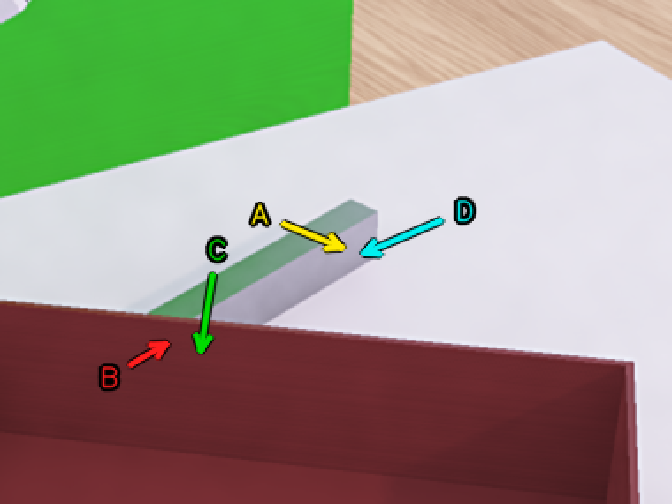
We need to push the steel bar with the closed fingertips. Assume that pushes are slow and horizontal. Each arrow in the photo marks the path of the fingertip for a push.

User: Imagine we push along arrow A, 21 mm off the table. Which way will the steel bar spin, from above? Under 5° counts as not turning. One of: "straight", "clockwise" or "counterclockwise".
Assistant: clockwise
